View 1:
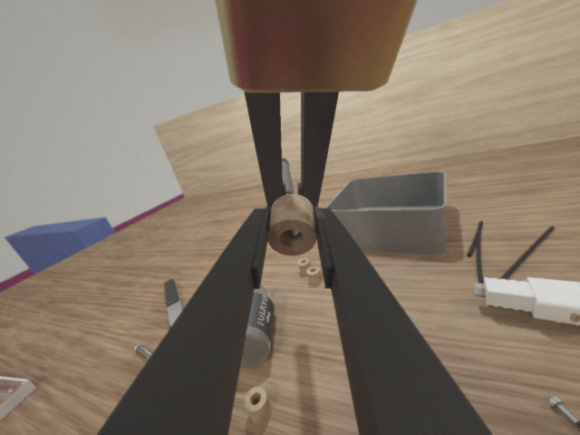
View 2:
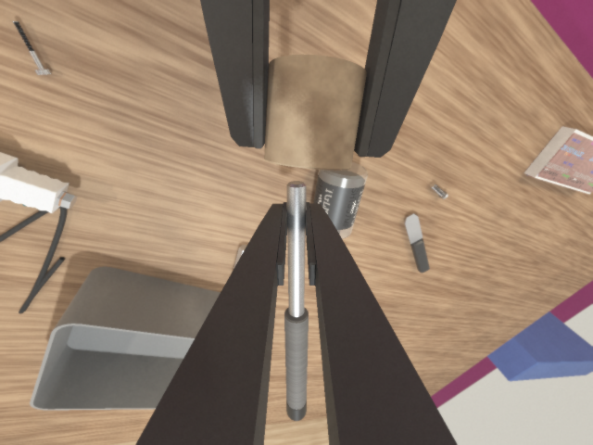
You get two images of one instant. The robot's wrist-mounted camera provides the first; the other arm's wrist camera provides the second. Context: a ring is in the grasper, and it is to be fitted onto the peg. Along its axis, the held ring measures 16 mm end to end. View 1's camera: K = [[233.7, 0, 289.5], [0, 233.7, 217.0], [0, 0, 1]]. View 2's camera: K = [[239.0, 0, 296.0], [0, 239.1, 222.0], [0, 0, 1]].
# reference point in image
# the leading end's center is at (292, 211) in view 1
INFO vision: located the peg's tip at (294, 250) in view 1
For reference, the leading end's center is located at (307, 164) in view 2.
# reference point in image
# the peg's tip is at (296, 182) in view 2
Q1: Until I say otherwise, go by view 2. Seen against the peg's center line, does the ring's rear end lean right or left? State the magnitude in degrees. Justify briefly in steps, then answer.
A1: Leading end at (307, 164)
10 mm back along its center line: (313, 110)
If it were straight, that would be at (308, 109)
The difference has a component of 4.9 px right
At about 5.28 px/mm, that's 4.9 / 5.28 = 0.9 mm
Its rear end leans asin(0.9 / 10) = 5° that way, so its leading end points left
Final answer: Right, 5°

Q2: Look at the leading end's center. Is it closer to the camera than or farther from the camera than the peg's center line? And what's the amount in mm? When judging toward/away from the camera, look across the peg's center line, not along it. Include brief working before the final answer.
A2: View 2: leading end at (307, 164), peg at (296, 182)
View 1: leading end at (292, 211), peg at (294, 250)
Let g be the gap along the axis, d the offset away from view 2's camera, and s the offset to the right in view 2
s ≈ 2.8 mm
In view 2 it looks 3.7 mm out along the axis: 0.97 g + 0.24 d = 3.7
In view 1 it looks -15.7 mm out along the axis: 0.67 g + 0.74 d - 0.09 s = -15.7
Solving: g = 11.6 mm, d = -31.4 mm
Final answer: Closer, 31.4 mm

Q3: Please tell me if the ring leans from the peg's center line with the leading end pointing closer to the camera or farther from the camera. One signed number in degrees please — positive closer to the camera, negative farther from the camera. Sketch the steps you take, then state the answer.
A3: If it were straight, the ring would be seen about 80° from end-on
It's seen about 85° from end-on
Its rear end leans 85 - 80 = 5° farther from the camera, so its leading end points closer to the camera
Final answer: 5
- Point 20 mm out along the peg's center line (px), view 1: (298, 279)
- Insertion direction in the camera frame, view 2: [0.00, 0.92, 0.40]
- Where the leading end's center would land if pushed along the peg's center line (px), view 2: (306, 216)
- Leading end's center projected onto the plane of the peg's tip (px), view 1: (290, 198)

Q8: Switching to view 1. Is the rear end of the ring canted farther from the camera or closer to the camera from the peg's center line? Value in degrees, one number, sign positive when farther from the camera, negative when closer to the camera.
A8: 4

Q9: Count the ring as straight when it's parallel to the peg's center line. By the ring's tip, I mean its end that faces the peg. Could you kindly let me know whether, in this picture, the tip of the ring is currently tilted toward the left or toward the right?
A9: The tip is tilted toward the right.

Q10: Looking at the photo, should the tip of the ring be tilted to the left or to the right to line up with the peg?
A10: To the left.
